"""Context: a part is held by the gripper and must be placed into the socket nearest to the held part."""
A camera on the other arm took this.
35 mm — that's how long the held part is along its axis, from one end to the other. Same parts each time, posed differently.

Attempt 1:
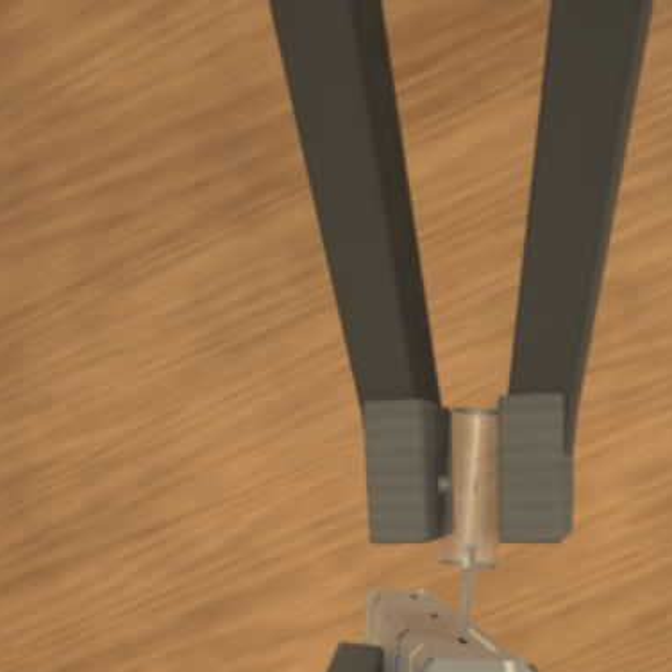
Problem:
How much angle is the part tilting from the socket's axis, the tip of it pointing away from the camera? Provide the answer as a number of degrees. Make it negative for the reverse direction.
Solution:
0
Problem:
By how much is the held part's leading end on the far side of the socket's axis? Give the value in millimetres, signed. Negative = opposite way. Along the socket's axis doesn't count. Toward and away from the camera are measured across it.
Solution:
+0.1
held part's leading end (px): (463, 633)
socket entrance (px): (462, 641)
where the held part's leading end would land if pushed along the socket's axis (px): (462, 641)

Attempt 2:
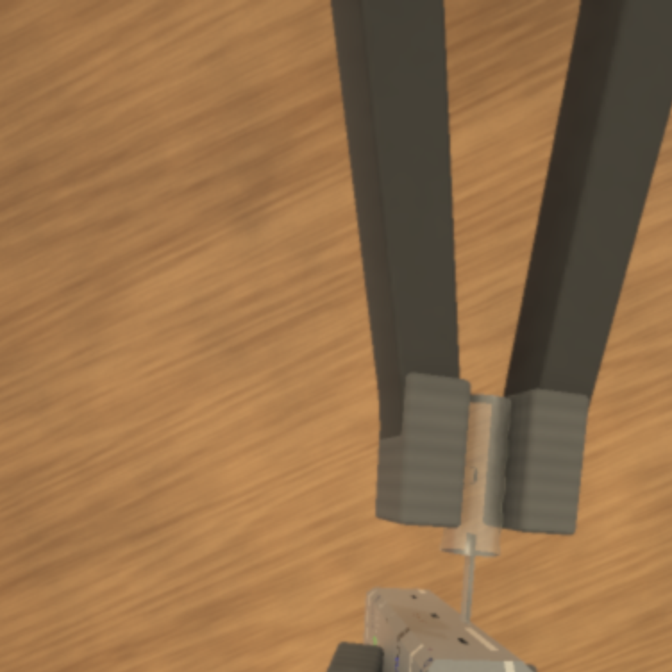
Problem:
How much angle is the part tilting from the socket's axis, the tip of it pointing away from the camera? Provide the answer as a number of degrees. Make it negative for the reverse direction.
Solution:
0
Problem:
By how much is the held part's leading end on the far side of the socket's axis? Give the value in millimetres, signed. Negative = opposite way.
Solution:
+0.1
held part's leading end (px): (464, 621)
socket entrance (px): (462, 641)
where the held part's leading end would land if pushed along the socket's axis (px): (463, 641)
